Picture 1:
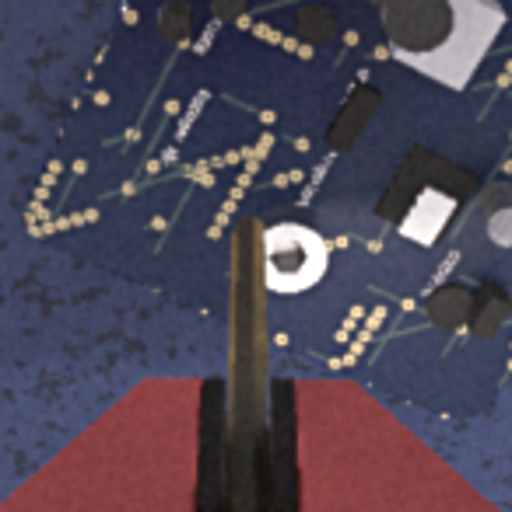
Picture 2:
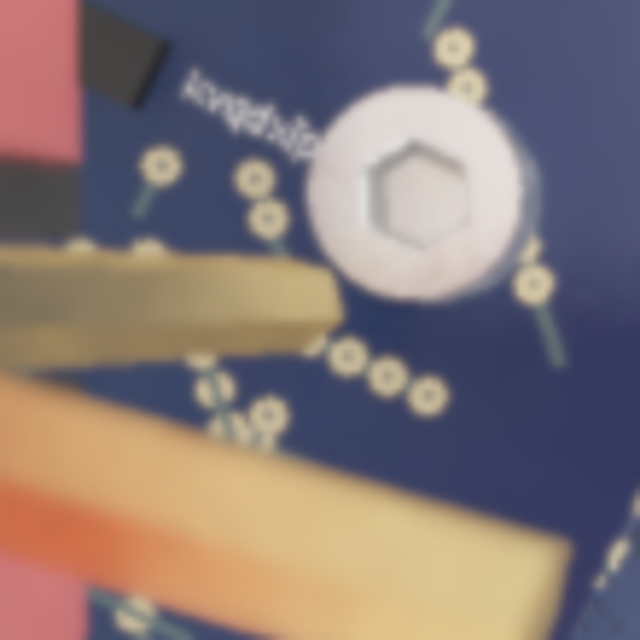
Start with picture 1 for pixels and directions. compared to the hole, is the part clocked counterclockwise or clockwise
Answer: counterclockwise
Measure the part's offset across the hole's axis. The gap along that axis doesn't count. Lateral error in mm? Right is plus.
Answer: -4.4 mm
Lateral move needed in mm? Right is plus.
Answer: 4.4 mm
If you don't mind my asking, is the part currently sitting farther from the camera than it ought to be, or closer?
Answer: closer
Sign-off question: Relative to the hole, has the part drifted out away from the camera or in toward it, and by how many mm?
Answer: In toward the camera, 4.8 mm
